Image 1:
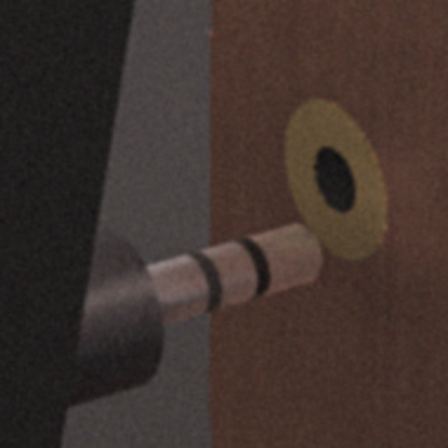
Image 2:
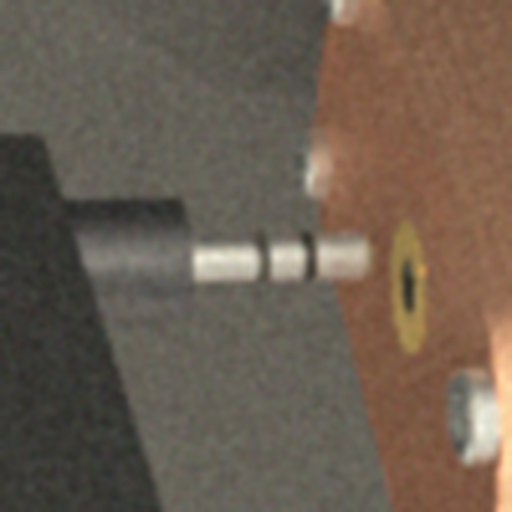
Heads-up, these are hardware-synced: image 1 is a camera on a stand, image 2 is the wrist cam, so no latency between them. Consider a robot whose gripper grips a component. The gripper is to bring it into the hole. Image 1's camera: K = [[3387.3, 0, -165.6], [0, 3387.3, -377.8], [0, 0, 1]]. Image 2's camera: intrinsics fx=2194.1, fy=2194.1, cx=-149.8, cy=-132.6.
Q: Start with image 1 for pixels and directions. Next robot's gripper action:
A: Shift the component 4 mm toward the top of the picture and 2 mm to the near side. Then push it straight in.
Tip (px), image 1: (309, 251)
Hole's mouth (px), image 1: (335, 179)
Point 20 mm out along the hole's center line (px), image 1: (57, 268)
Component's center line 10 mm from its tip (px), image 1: (172, 290)
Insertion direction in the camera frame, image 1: [0.87, -0.18, 0.47]
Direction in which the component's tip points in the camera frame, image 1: [0.86, -0.14, 0.48]
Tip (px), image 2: (367, 254)
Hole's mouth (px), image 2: (408, 287)
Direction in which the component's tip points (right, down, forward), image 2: [1.00, -0.02, 0.03]
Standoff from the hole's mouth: 2 mm
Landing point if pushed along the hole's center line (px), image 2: (396, 254)
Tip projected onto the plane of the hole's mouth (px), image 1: (338, 241)
